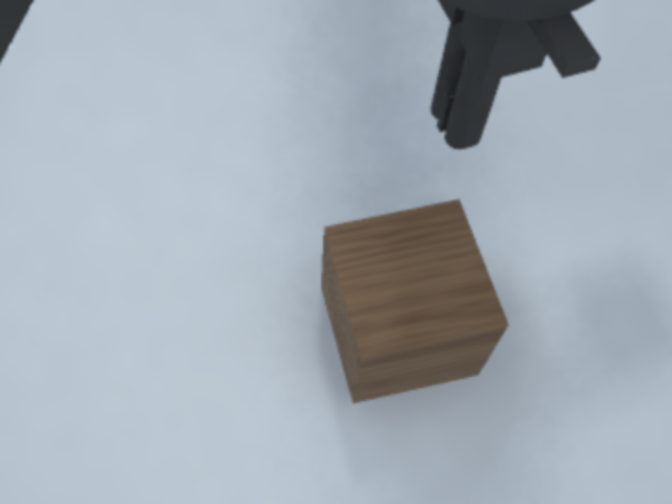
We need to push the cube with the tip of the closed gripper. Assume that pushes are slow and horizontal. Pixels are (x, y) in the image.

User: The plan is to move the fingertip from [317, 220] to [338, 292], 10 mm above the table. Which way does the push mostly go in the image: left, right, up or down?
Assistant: down

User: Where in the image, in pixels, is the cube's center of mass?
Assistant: [404, 304]

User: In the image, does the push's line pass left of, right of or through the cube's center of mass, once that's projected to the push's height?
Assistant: Left of it

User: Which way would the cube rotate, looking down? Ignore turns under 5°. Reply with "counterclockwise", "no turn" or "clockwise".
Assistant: counterclockwise
